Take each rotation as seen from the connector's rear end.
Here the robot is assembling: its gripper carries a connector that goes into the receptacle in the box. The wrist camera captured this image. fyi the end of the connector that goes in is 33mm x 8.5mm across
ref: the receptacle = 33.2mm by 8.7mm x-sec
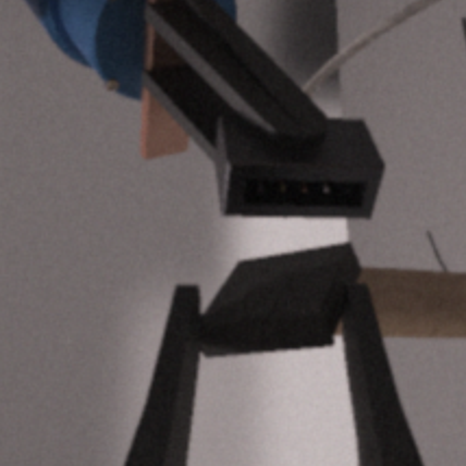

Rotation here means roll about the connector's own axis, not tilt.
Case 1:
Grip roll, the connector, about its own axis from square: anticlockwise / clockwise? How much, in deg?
Anticlockwise, 24°

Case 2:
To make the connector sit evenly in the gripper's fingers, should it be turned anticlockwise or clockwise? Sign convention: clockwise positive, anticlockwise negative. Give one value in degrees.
24

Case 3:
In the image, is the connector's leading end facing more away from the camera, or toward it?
Away
